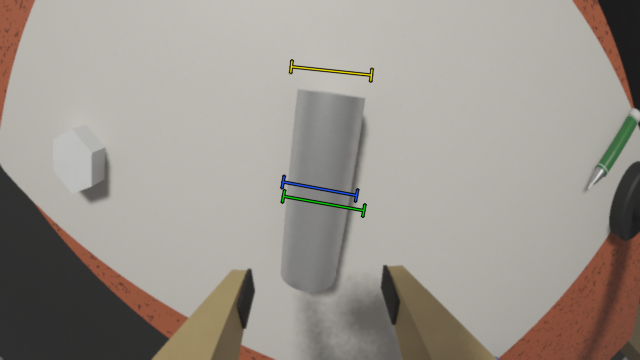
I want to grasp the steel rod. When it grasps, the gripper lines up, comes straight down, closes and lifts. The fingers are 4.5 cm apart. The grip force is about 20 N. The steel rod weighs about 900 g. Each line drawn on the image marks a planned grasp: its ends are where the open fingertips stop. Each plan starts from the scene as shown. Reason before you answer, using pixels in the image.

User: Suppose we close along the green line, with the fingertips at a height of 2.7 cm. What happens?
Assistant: Open fingertips: (283, 196) and (363, 210)
Way in: clear.
The fingers overlap it by 0.9 cm from their tips.
They meet a corner or a slope.
That's too steep for friction to hold.
Answer: It slips out of the fingers as they lift.

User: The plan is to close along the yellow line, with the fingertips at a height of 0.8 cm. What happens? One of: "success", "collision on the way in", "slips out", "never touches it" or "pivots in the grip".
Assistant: Open fingertips: (291, 66) and (371, 75)
Way in: clear.
Between the pads: nothing. They close 0.7 cm to the side of it.
Answer: never touches it
